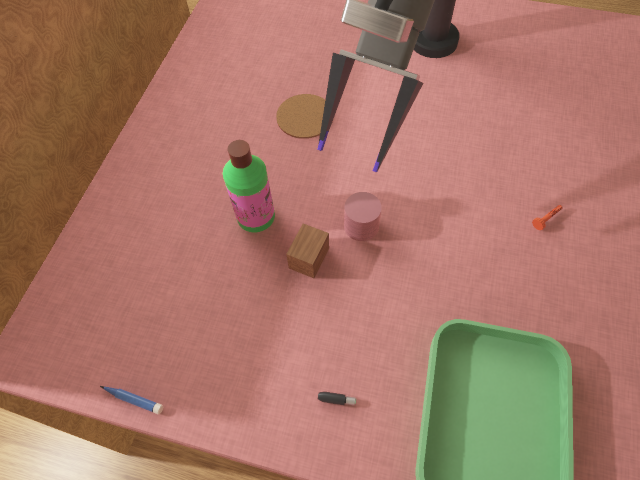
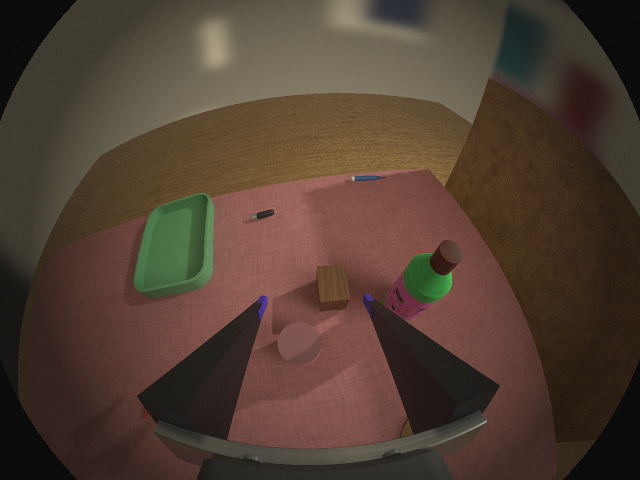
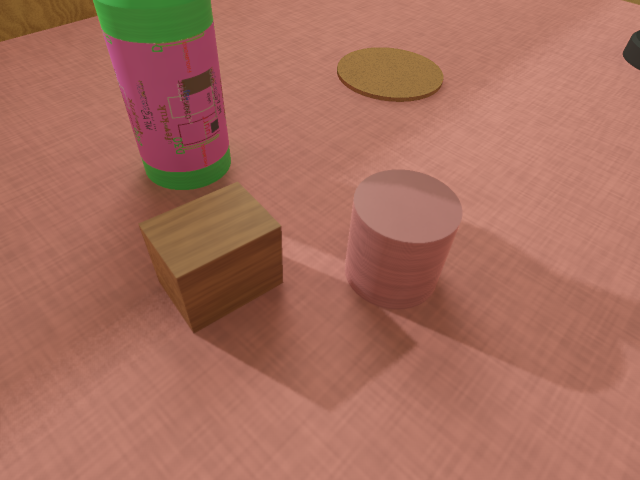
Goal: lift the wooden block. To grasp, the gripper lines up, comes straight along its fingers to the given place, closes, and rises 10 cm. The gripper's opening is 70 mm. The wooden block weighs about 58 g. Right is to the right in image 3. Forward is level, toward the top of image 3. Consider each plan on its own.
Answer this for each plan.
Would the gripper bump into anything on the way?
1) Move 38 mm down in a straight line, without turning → No
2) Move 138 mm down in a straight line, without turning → Yes
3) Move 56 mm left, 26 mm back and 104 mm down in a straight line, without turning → No
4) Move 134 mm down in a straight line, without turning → Yes
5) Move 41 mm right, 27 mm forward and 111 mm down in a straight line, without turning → No
